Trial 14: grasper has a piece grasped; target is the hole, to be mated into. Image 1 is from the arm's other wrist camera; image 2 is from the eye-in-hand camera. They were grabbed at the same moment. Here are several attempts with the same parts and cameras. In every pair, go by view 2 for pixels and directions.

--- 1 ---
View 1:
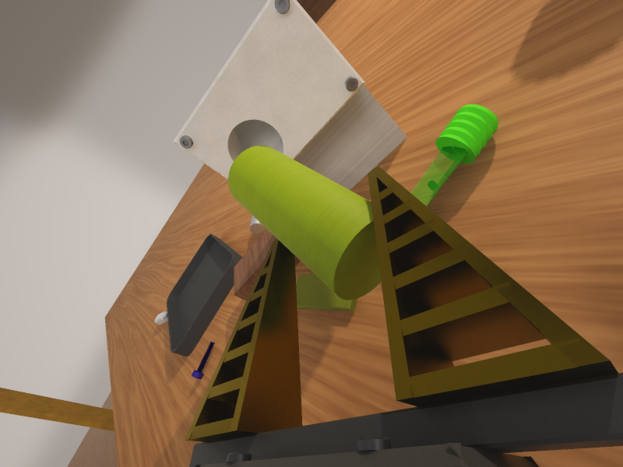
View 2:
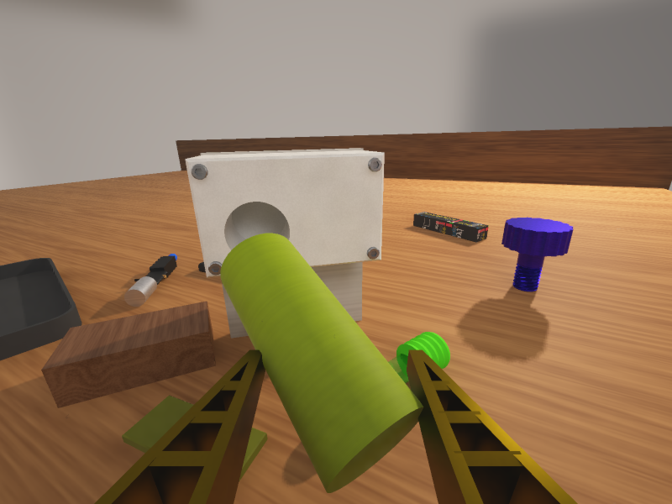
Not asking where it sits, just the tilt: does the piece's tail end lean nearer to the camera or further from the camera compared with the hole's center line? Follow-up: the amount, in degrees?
17.7° further
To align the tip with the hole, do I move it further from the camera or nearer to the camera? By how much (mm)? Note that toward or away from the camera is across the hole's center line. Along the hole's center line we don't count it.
3 mm nearer
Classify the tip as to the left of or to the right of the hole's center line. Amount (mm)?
2 mm right
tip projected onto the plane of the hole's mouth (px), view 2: (261, 238)

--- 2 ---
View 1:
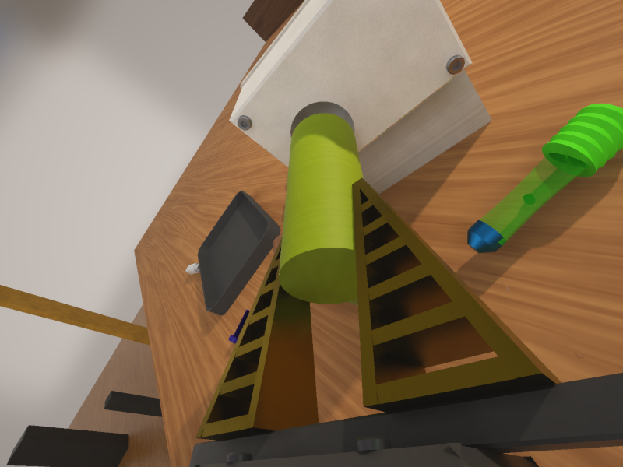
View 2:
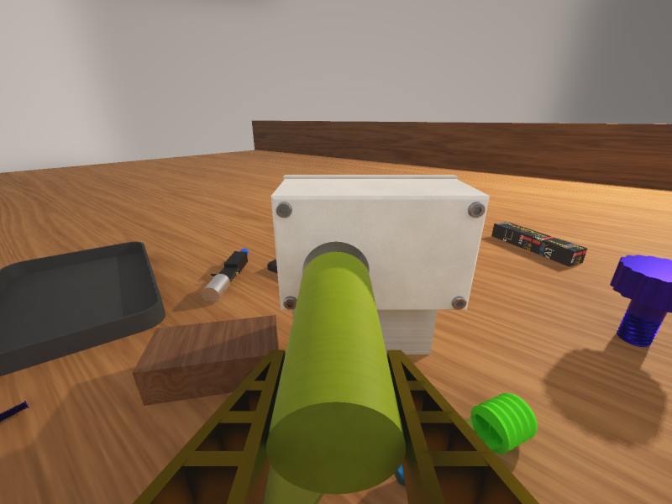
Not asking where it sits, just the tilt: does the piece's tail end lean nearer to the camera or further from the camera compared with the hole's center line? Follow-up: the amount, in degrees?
0.0°
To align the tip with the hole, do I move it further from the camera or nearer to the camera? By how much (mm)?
0 mm
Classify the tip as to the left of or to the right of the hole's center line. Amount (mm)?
0 mm
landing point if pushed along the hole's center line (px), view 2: (336, 272)

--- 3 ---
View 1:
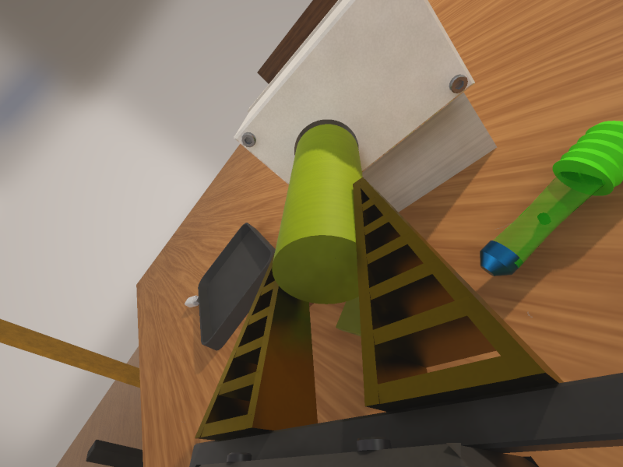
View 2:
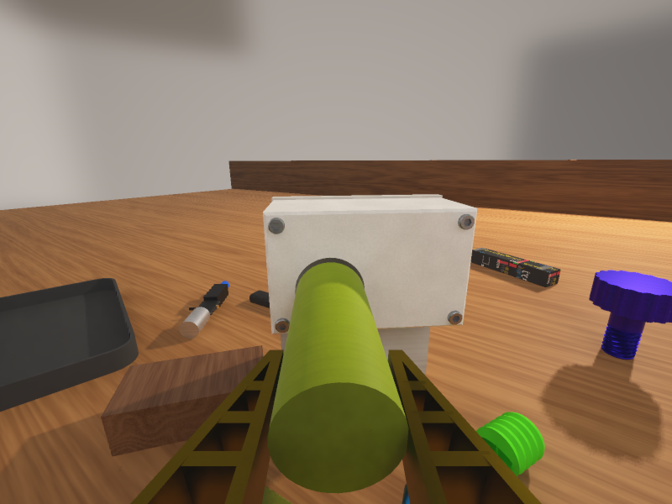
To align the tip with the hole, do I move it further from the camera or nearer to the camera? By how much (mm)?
1 mm nearer
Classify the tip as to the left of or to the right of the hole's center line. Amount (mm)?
0 mm
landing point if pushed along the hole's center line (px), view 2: (330, 291)
